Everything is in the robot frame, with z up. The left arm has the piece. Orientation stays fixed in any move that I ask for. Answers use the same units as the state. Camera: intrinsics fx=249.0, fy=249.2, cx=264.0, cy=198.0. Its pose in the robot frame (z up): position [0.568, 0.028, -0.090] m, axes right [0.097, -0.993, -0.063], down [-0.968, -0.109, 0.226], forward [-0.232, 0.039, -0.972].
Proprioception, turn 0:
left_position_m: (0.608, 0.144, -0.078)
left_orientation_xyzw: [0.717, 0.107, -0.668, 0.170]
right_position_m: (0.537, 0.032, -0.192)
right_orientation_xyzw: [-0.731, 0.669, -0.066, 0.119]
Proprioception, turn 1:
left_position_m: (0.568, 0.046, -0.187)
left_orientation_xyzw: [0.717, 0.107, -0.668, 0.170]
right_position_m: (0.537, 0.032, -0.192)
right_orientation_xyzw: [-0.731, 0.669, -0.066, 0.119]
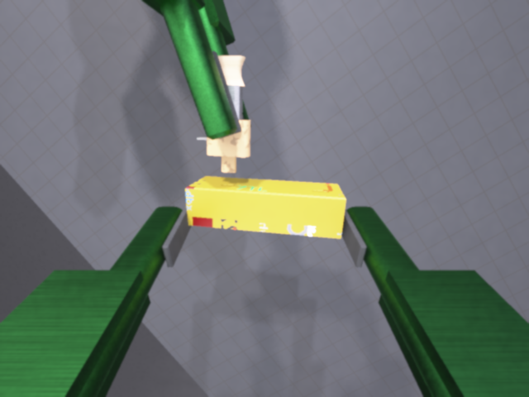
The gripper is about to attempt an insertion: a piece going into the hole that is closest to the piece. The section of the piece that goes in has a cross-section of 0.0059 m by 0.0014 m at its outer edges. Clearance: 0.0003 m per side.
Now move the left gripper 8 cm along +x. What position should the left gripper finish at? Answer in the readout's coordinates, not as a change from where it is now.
(0.648, 0.046, -0.187)
